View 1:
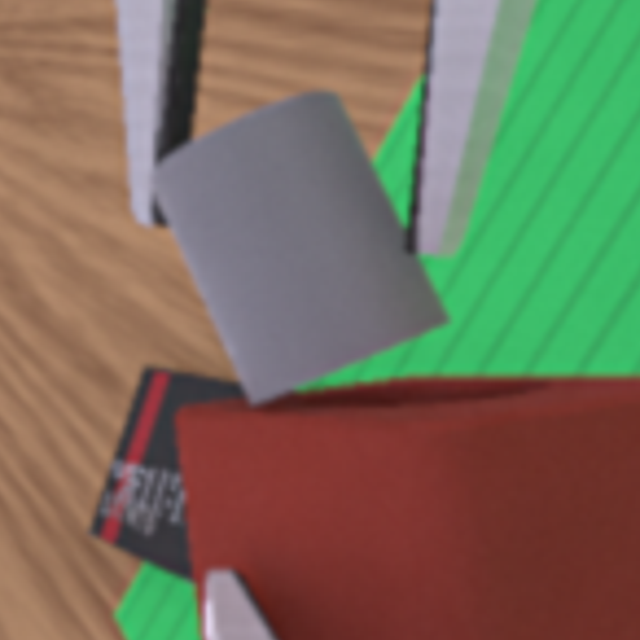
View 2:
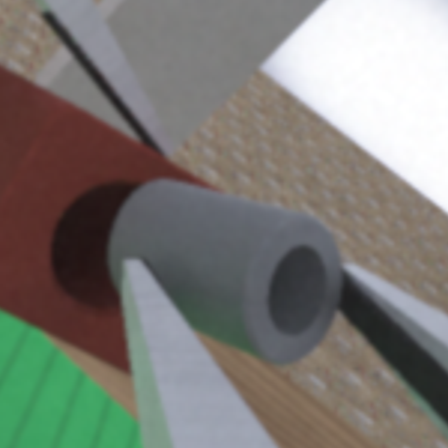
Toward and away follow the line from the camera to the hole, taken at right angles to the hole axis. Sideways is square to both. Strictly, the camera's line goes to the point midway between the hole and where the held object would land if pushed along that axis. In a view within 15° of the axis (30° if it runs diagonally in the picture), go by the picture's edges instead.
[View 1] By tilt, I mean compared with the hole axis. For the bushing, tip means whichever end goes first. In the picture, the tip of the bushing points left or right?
right

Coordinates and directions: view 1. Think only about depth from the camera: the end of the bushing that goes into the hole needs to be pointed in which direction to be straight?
Away from the camera

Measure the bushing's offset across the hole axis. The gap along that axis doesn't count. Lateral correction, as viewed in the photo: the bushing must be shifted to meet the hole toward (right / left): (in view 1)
Right

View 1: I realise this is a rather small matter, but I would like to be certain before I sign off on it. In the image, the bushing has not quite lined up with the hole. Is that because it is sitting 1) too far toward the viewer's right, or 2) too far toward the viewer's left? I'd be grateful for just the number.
2

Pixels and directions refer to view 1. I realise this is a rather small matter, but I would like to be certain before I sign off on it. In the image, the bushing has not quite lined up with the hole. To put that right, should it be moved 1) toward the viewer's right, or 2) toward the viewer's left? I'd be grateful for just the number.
1
